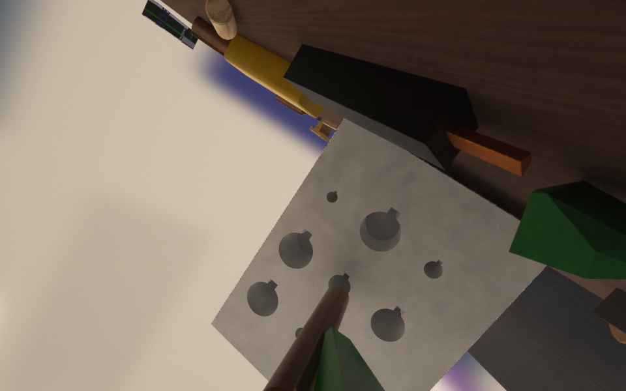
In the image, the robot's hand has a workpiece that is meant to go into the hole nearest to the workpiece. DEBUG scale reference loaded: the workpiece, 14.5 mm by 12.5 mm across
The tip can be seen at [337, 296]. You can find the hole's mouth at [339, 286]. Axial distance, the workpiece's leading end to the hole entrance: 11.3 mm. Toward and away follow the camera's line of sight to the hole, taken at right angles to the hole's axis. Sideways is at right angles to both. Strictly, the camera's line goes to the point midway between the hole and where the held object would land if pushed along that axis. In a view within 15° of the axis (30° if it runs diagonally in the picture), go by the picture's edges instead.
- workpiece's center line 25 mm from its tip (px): [326, 319]
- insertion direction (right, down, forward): [0.30, -0.03, 0.95]
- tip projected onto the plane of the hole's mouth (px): [341, 288]

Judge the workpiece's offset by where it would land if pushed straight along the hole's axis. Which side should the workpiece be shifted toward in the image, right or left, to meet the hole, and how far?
Left, 1.8 mm

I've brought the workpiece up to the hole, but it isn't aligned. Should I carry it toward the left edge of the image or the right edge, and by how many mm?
The left edge, 1.8 mm

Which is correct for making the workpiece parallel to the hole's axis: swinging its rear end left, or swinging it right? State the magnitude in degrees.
0°

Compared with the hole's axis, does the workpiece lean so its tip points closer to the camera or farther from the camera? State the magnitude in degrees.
1° farther

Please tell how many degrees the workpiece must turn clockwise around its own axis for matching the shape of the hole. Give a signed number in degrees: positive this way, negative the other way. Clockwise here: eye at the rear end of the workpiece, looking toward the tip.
-7

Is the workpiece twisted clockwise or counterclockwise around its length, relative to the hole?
clockwise
